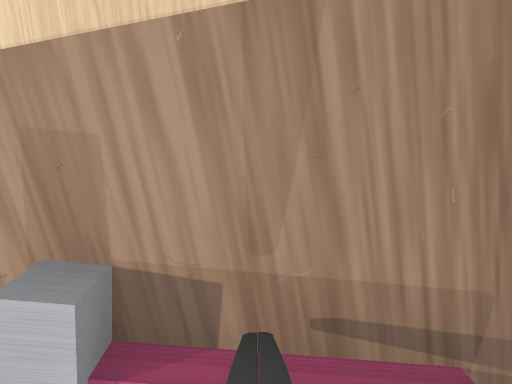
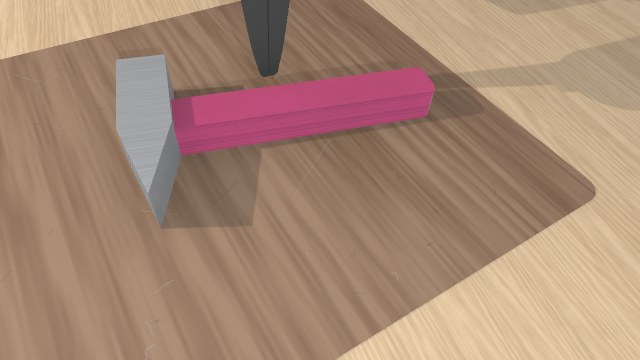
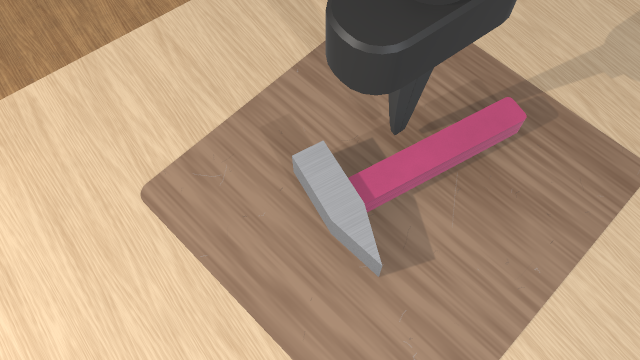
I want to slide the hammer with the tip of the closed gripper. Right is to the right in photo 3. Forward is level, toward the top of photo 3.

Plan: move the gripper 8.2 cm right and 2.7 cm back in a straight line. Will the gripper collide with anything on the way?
Yes
